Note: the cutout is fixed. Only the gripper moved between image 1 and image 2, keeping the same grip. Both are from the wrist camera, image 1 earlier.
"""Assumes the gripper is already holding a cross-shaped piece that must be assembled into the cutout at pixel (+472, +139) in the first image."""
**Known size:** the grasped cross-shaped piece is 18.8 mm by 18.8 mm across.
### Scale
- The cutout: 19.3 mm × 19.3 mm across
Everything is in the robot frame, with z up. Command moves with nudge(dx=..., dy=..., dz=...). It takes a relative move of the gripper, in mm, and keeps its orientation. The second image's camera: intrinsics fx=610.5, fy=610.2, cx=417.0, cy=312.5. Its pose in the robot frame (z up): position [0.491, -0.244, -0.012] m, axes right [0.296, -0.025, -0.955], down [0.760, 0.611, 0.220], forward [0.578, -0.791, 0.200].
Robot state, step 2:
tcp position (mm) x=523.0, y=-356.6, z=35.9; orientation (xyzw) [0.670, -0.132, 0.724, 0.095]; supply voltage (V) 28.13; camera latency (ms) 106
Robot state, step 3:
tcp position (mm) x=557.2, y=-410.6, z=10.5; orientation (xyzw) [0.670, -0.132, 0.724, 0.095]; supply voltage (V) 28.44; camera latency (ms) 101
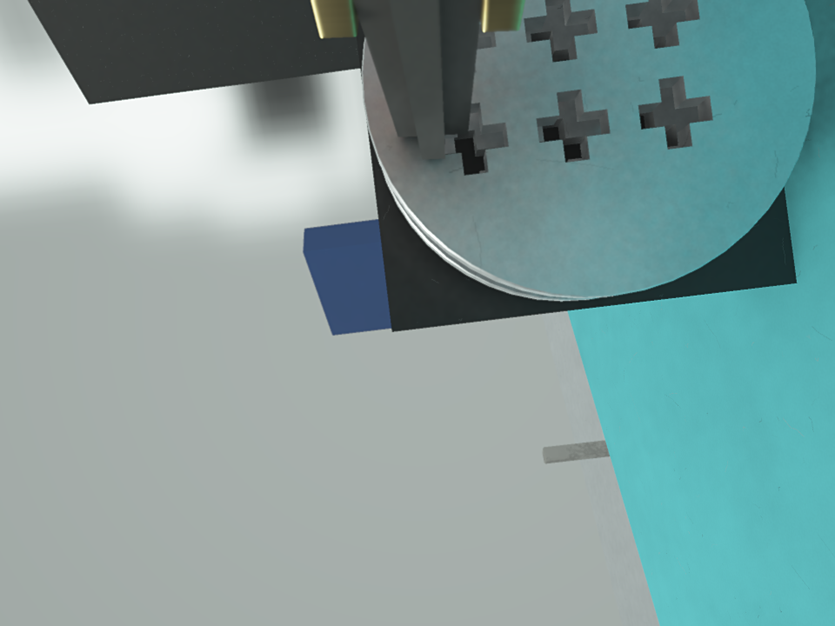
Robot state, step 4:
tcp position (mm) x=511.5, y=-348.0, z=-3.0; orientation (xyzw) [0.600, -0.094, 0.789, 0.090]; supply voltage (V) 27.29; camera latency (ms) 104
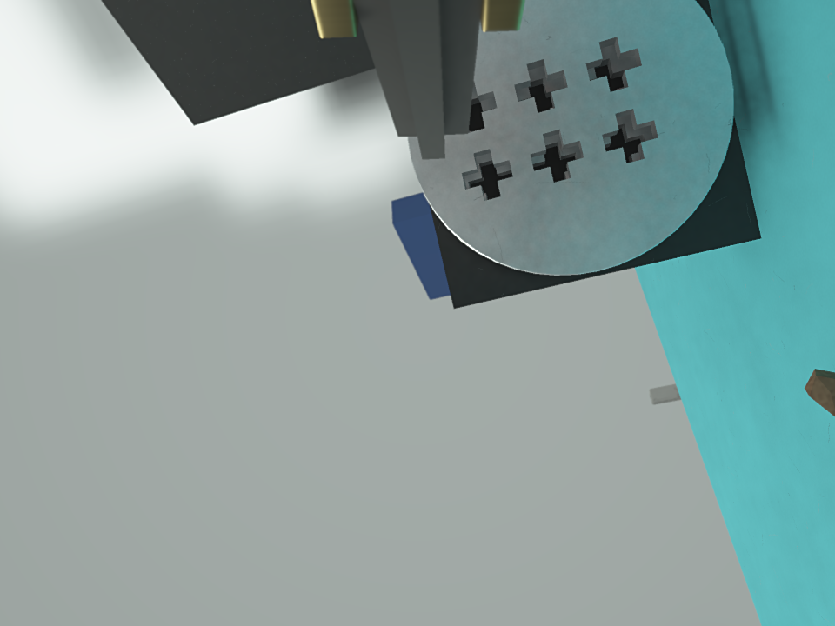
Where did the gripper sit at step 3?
x=557.2, y=-410.6, z=10.5
